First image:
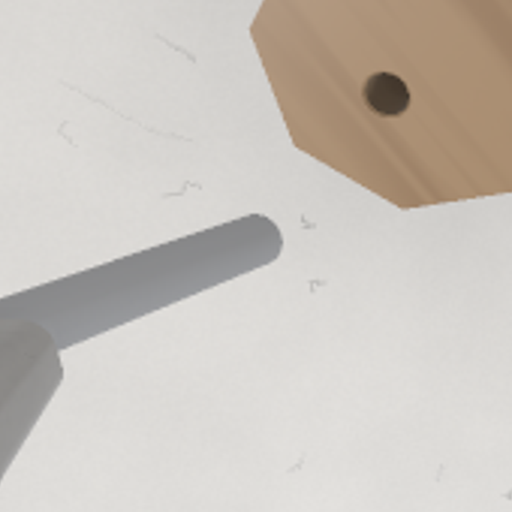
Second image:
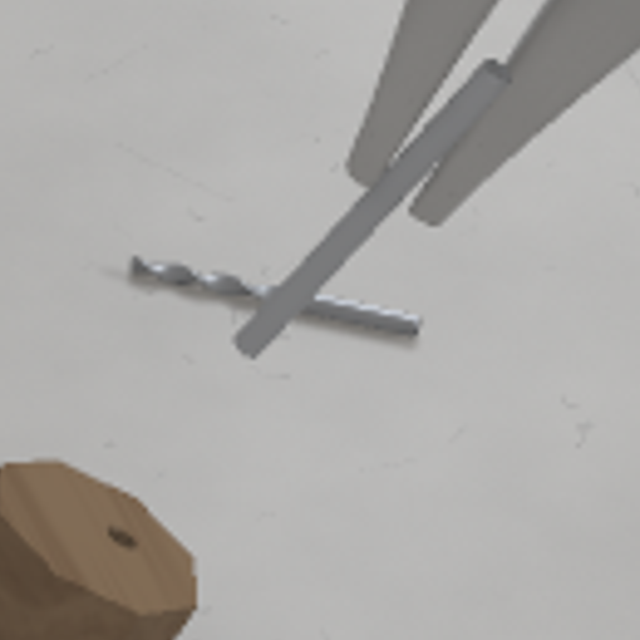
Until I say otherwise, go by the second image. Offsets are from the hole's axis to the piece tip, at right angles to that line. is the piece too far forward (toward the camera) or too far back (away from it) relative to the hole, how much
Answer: too far back, 1.2 mm

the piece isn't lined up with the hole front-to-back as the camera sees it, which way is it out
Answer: back, away from the camera

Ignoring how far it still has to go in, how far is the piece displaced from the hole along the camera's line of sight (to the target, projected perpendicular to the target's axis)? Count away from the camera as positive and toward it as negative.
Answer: +1.2 mm

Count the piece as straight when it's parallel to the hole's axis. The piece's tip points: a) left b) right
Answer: a

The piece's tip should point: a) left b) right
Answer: b

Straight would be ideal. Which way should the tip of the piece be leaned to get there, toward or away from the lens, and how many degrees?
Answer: Toward the lens, 13°

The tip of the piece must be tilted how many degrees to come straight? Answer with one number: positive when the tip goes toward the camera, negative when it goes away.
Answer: +13°
